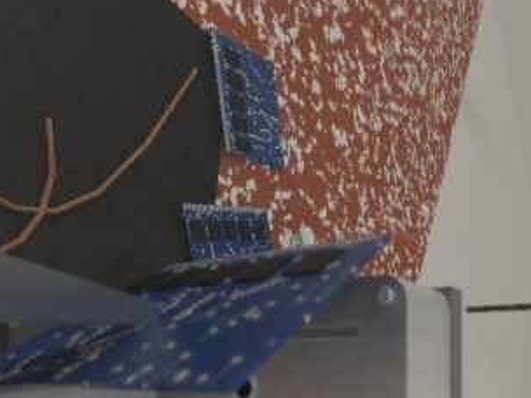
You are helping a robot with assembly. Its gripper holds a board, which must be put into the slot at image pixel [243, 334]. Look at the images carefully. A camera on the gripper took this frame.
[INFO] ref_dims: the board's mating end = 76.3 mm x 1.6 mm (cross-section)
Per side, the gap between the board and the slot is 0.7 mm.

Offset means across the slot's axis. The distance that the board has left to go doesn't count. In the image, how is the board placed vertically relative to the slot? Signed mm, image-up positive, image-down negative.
+23.6 mm
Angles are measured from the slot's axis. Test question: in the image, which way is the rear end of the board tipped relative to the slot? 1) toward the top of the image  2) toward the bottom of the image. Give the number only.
2
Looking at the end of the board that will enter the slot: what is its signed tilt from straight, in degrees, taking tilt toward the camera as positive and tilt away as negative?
-8°
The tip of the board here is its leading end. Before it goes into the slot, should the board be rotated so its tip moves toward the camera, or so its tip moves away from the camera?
It should be rotated so its tip moves toward the camera.
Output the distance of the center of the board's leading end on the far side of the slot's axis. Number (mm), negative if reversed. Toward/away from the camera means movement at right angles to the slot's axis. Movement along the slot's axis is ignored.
-7.3
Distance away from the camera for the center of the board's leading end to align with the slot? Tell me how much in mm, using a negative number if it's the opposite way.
7.3
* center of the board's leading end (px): (266, 253)
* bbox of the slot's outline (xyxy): [156, 325, 356, 341]
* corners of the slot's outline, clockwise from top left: (156, 332), (356, 325), (356, 337), (156, 341)
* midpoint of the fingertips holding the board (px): (150, 351)
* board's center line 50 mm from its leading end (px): (118, 349)
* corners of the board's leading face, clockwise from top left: (173, 264), (384, 233), (386, 240), (176, 269)
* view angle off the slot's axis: 45°
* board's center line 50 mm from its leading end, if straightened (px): (70, 198)
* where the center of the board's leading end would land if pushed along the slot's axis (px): (272, 255)
